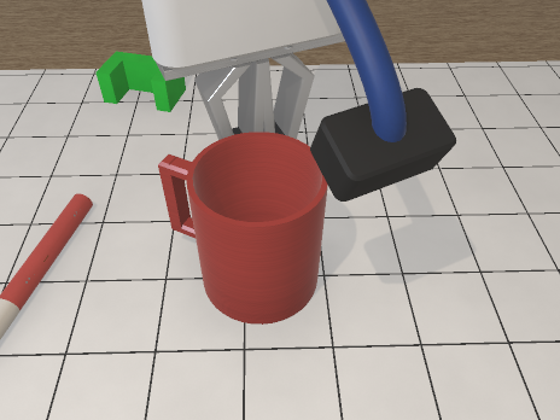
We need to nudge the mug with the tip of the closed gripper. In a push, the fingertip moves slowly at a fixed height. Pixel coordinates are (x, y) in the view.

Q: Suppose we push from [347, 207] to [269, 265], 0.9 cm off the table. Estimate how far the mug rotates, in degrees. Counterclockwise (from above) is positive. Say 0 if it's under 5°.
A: -29
